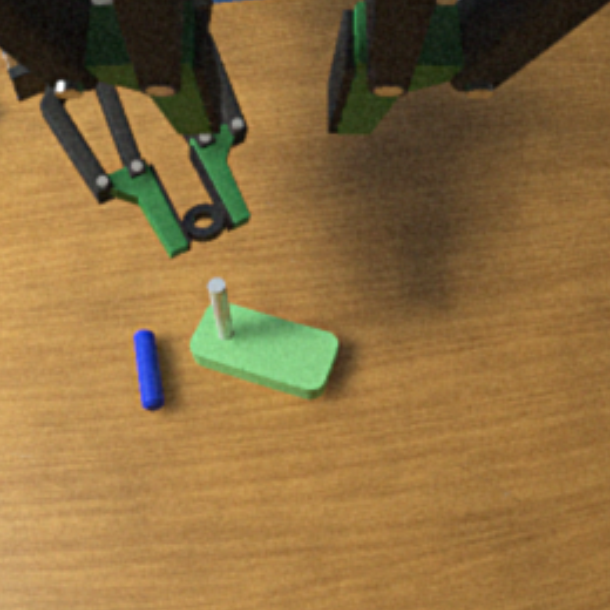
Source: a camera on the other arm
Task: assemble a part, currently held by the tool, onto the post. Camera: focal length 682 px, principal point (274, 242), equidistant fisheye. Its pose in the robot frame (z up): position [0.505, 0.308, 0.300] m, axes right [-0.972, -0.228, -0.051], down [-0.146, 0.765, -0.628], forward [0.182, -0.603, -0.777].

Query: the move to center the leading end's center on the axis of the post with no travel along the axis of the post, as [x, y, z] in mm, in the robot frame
[0.1, -0.1, 0.0]
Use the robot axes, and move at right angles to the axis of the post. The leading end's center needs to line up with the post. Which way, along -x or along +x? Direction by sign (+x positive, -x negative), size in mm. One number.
0.1
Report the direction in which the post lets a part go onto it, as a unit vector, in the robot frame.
[0.00, 0.00, -1.00]
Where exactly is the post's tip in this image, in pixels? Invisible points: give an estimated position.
(216, 285)
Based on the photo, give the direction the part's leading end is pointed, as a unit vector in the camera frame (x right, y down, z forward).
[0.05, 0.63, 0.78]
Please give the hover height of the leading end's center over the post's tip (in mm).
40.7 mm
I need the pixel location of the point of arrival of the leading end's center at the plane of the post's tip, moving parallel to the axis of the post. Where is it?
(216, 285)
